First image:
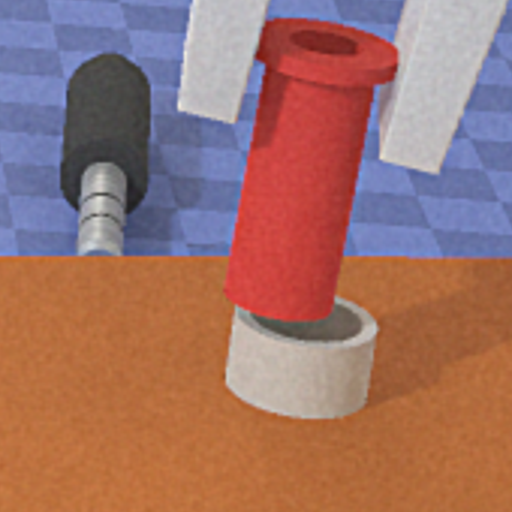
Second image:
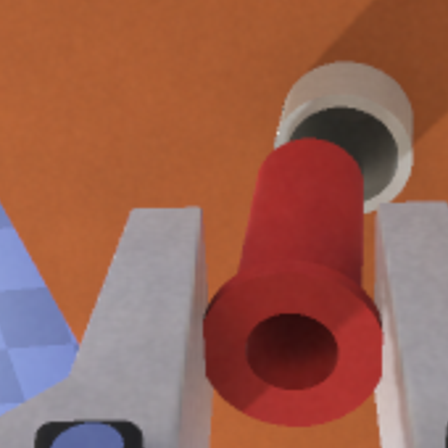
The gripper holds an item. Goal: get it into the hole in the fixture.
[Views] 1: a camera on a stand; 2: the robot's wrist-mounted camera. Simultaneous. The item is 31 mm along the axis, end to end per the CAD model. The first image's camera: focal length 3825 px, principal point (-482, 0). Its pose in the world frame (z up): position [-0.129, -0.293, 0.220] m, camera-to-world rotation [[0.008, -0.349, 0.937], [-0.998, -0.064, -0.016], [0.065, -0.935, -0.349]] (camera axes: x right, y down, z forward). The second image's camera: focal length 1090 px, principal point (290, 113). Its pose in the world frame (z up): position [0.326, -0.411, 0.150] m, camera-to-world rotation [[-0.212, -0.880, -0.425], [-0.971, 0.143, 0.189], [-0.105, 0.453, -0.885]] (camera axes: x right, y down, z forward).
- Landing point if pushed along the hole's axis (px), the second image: (312, 174)
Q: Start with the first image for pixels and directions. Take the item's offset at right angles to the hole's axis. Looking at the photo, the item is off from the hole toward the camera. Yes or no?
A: Yes
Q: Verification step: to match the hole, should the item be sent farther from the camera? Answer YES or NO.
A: YES
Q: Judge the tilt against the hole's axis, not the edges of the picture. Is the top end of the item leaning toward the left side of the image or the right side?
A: Right side
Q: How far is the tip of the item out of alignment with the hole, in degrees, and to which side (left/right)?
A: 2 degrees, left
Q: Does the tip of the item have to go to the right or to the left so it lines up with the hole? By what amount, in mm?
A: Right, 3.4 mm
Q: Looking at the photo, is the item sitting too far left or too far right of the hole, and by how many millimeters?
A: Too far left, 3.4 mm
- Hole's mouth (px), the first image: (306, 317)
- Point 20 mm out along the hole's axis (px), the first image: (330, 156)
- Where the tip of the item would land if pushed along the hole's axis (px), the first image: (274, 322)
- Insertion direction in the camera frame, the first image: [-0.07, 0.93, 0.35]
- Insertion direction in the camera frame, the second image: [0.11, -0.45, 0.89]
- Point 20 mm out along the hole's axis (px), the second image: (329, 255)
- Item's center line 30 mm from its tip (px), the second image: (292, 346)
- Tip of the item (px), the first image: (277, 299)
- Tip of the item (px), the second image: (310, 187)
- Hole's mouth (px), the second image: (342, 156)
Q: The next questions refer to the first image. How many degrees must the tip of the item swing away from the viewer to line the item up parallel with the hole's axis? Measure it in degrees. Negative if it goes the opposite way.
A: 3
